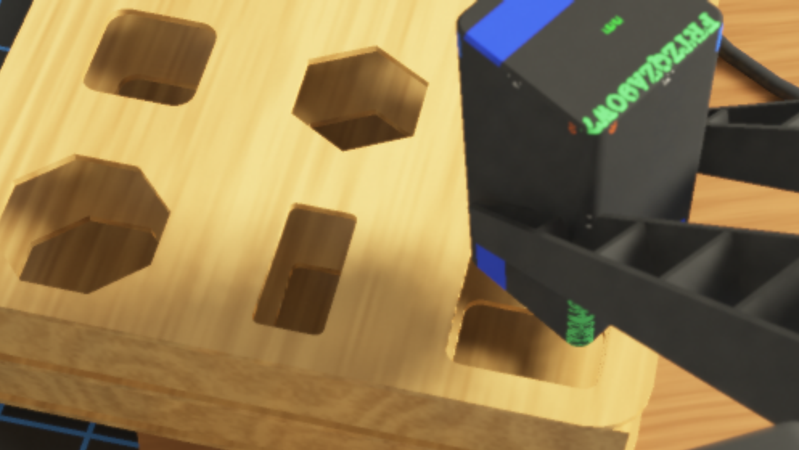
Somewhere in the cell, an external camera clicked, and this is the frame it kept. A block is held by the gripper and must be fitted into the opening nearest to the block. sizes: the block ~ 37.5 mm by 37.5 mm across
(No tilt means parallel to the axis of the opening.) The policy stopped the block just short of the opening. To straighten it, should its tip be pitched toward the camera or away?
Its tip should be pitched toward the camera.
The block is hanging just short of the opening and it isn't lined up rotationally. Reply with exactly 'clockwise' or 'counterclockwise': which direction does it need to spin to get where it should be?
counterclockwise
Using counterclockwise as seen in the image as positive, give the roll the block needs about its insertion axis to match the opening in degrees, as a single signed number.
33
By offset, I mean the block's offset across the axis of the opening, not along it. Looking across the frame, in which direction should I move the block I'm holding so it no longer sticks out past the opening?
To the left.
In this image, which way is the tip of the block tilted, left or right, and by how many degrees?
Right, 4 degrees
